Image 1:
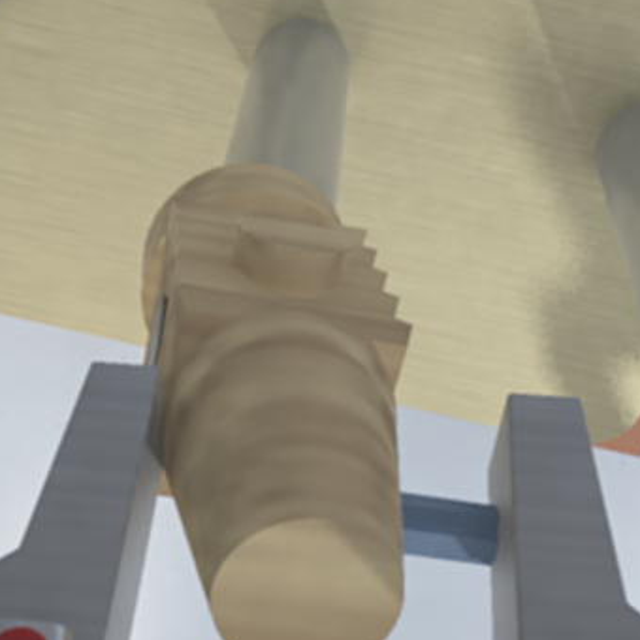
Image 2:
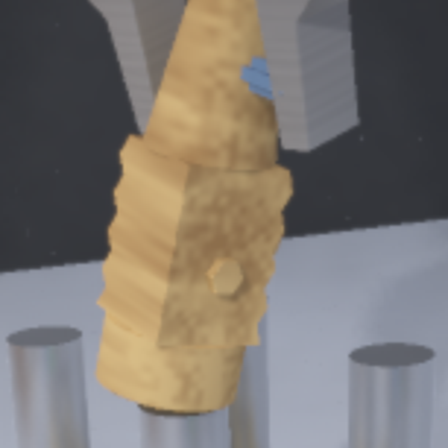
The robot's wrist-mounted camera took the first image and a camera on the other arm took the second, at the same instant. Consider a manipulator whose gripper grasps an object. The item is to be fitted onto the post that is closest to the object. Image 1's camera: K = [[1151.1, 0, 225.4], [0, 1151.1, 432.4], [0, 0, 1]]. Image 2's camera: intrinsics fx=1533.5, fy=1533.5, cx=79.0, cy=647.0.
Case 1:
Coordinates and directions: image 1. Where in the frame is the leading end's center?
[245, 263]
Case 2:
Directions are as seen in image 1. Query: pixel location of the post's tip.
[269, 240]
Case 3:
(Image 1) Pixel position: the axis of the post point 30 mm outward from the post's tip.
[244, 375]
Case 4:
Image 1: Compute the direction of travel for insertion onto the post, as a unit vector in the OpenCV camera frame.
[0.12, -0.61, 0.78]
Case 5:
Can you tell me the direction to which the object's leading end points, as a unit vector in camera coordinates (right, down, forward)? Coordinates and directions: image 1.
[-0.05, -0.49, 0.87]
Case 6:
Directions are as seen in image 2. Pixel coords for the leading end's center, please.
[165, 386]
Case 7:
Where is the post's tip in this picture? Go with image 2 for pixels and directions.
[182, 402]
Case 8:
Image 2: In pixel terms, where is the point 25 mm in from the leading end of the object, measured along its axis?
[190, 251]
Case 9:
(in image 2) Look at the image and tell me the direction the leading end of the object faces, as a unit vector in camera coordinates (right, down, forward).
[-0.15, 0.87, 0.48]
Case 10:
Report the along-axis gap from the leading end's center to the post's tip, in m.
0.0030
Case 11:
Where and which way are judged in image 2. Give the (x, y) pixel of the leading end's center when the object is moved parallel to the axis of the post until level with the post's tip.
[166, 402]
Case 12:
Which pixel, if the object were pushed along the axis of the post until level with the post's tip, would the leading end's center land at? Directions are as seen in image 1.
[248, 251]
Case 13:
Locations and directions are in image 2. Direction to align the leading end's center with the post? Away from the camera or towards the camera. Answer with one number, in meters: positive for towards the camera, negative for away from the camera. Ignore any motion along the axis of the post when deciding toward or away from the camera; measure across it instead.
0.0009
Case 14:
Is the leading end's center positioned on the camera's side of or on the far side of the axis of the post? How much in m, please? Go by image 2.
0.0009 m to the far side
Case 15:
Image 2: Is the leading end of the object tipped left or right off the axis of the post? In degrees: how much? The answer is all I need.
13° left
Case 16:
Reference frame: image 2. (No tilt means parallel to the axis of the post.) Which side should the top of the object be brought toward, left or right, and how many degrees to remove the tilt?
Left, 13°
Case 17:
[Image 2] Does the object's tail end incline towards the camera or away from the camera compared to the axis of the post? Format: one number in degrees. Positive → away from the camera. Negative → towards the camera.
-2
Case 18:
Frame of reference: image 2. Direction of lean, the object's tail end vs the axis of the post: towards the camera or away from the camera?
towards
